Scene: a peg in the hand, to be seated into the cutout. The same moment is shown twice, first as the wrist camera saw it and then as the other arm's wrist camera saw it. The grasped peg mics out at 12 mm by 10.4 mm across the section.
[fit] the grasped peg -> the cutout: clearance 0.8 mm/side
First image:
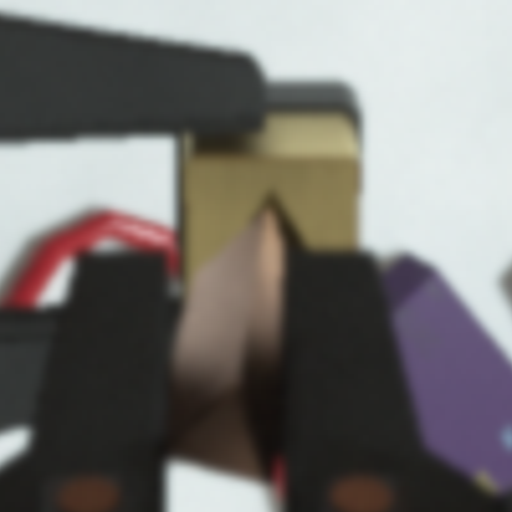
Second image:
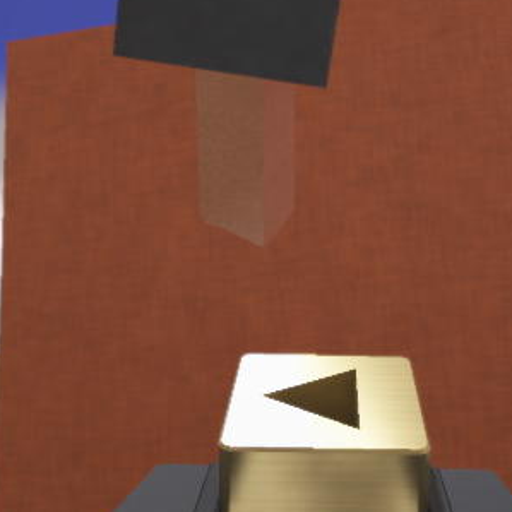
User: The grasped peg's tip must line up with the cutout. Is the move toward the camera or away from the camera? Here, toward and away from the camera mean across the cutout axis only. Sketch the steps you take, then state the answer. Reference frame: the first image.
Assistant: The first image: tip at (254, 258), cutout at (271, 249)
The second image: tip at (253, 229), cutout at (325, 396)
Let g be the gap along the axis, d the offset away from the first image's camera, and s the offset to the right in the first image
s ≈ -2.1 mm
In the first image it looks 1.0 mm out along the axis: 0.4 g + 0.91 d + 0.01 s = 1.0
In the second image it looks 18.9 mm out along the axis: 0.86 g + 0.03 d + 0.5 s = 18.9
Solving: g = 23.5 mm, d = -9.2 mm
Answer: away
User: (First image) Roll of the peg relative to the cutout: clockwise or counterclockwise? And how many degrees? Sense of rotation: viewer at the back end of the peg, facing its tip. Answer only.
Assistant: 14° clockwise
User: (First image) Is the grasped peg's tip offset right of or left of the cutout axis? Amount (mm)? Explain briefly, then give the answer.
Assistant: Tip at (254, 258), cutout at (271, 249)
Gap along the axis ≈ 23.3 mm
Pushed straight in, it lands at (251, 183)
Its miss has a component of 16.7 px left
Scale that way ≈ 7.9 px/mm
Offset = 16.7 / 7.9 = 2.1 mm
Answer: 2.1 mm left
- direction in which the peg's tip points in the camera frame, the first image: [0.09, -0.40, 0.91]
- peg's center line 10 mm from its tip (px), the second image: (252, 150)
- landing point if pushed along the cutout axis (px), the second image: (253, 406)
